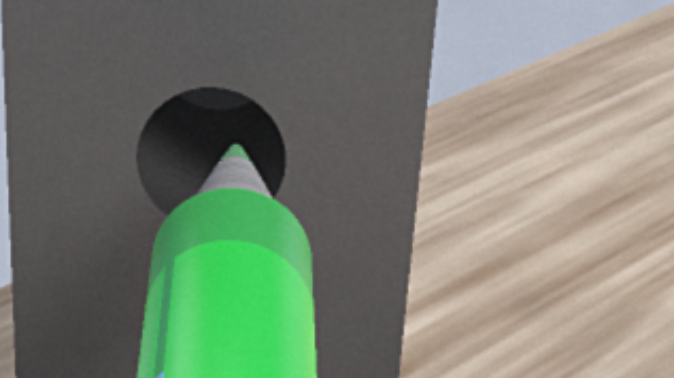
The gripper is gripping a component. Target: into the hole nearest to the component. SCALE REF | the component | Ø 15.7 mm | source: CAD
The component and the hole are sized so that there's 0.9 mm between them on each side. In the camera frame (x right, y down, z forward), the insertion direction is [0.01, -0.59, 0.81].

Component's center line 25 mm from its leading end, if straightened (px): (232, 248)
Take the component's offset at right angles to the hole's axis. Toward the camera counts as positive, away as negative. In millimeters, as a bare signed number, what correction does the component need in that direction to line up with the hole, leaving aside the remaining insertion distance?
-4.7
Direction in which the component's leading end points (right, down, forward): [0.01, -0.59, 0.81]
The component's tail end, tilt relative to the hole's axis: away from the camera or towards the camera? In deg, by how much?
0°
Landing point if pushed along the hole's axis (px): (237, 122)
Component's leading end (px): (236, 151)
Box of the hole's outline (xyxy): [136, 87, 285, 229]
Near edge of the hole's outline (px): (214, 87)
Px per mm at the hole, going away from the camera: 8.2
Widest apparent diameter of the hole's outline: 150 px
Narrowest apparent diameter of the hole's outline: 142 px
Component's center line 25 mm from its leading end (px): (232, 248)
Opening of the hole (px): (211, 160)
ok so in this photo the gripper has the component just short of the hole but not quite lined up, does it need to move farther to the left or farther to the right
farther to the left
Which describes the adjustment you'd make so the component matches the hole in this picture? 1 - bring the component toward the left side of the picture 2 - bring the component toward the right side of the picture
1
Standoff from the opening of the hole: 8.5 mm
